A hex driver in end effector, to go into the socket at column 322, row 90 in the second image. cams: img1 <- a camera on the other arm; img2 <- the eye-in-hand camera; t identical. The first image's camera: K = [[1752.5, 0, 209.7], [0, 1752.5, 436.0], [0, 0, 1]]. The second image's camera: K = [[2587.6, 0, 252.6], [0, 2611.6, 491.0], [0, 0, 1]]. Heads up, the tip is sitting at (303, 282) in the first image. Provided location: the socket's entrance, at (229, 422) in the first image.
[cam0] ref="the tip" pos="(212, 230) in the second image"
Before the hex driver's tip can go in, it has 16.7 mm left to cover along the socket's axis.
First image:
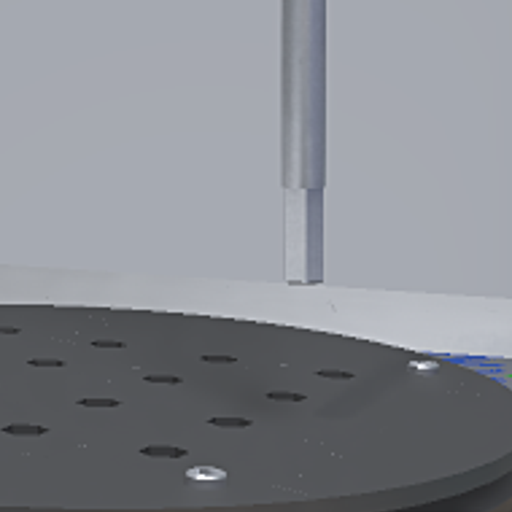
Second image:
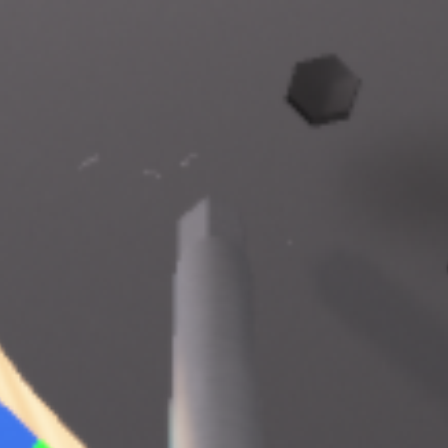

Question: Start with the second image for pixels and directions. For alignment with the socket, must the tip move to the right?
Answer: yes
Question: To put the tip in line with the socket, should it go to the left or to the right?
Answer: right
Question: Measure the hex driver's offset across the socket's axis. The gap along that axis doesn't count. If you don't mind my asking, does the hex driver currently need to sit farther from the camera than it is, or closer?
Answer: closer
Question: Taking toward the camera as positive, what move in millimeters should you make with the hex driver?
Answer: 4.6 mm
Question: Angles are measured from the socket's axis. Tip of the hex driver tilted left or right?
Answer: Left
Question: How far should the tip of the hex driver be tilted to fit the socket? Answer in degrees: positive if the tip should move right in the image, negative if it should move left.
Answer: +2°
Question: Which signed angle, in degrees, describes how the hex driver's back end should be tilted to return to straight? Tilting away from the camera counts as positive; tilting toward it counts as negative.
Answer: +3°
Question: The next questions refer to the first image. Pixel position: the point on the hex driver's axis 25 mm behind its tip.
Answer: (304, 40)
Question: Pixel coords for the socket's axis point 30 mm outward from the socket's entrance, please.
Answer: (244, 148)
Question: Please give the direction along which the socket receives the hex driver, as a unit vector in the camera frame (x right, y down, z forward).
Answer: [-0.05, 0.97, 0.23]
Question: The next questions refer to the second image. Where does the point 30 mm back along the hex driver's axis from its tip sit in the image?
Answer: (215, 379)
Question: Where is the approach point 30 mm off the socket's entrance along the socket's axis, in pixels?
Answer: (330, 227)
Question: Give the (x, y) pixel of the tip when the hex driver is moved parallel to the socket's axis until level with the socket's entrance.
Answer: (218, 155)
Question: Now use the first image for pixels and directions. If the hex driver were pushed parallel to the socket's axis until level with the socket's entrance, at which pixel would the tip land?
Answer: (294, 435)
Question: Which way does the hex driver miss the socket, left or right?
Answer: right
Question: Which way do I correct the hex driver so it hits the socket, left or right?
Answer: left
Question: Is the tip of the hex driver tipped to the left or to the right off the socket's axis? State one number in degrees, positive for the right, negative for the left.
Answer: +3
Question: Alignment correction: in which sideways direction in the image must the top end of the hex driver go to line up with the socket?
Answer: Right
